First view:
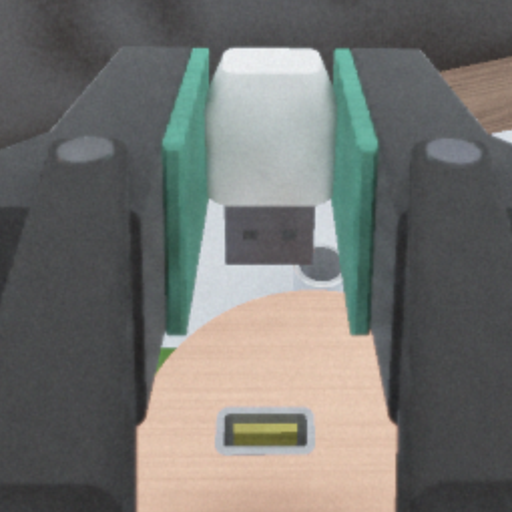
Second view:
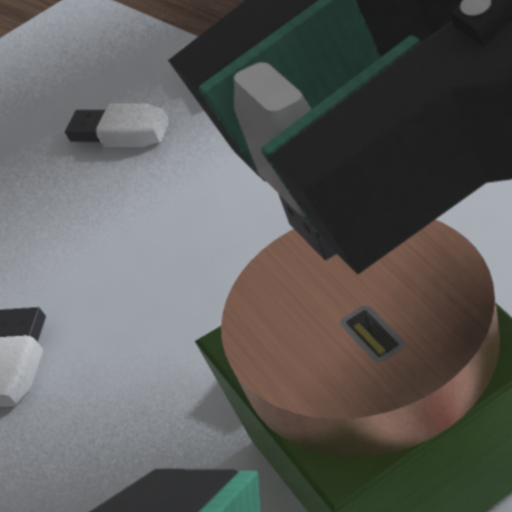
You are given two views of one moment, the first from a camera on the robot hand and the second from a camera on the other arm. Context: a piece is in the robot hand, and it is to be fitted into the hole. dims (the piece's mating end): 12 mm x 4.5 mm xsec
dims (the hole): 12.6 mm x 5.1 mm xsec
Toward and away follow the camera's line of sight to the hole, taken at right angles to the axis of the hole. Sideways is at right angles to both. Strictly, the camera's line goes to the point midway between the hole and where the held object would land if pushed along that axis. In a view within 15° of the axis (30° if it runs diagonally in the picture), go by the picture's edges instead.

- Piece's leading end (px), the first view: (269, 254)
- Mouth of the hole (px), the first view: (265, 430)
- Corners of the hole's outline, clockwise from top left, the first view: (224, 414), (306, 413), (307, 446), (222, 447)
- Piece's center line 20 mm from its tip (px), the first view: (270, 136)
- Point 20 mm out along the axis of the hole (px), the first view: (266, 336)
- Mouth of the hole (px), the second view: (372, 333)
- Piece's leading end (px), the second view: (317, 236)
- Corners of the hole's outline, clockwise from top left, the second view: (344, 322), (365, 309), (400, 345), (379, 358)
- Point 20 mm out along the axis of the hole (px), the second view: (352, 267)
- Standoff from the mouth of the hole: 30.9 mm
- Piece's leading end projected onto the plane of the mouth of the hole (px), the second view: (353, 343)
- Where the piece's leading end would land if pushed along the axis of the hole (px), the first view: (267, 403)

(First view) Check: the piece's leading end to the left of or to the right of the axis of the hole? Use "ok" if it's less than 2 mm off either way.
ok

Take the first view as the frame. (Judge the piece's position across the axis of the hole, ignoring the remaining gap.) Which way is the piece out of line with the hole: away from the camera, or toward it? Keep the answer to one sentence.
It is out of line away from the camera.

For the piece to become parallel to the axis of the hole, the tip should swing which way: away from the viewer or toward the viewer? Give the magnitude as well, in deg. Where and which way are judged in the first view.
0 degrees

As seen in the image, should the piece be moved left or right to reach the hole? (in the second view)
Right
